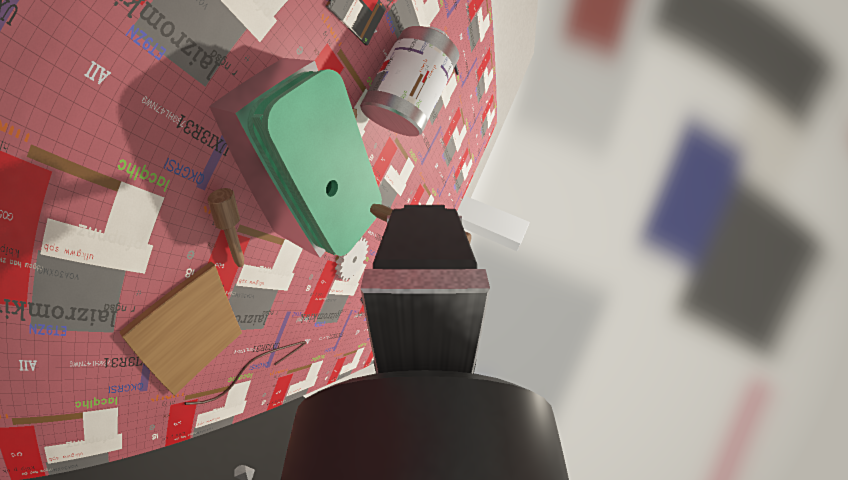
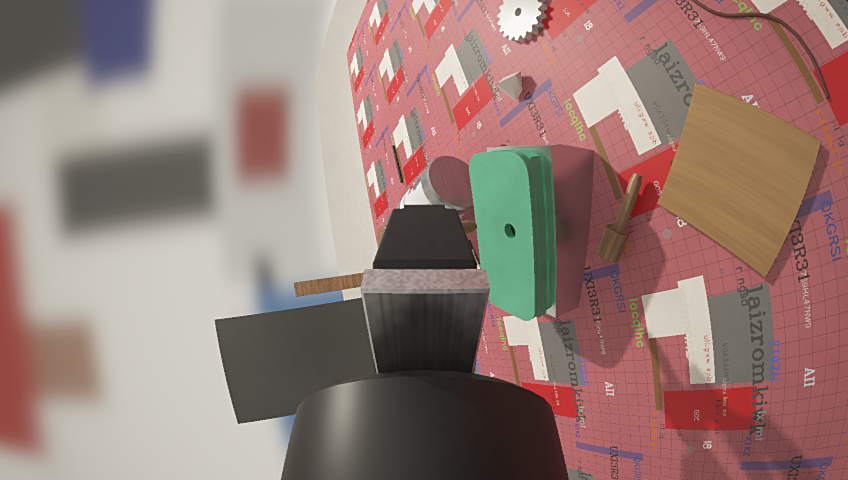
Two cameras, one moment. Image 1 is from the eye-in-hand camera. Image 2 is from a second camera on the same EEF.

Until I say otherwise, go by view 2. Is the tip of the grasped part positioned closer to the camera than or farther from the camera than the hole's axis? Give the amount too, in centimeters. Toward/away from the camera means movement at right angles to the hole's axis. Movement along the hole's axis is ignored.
Closer, 0.2 cm

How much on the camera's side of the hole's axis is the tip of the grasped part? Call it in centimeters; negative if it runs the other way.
+0.2
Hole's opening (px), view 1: [332, 188]
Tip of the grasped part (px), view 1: [372, 208]
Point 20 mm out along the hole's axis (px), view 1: [357, 195]
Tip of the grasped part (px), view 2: [474, 226]
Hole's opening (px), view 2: [509, 231]
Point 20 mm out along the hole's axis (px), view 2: [486, 240]
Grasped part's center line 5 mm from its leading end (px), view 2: [467, 227]
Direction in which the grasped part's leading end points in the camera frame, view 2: [0.85, -0.17, 0.50]
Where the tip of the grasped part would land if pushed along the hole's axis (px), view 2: [506, 215]
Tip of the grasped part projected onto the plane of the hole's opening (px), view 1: [339, 198]

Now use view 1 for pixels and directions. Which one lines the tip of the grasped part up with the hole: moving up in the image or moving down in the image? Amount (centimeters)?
Up, 0.5 cm

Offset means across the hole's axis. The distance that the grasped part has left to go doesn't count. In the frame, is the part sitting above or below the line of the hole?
Below
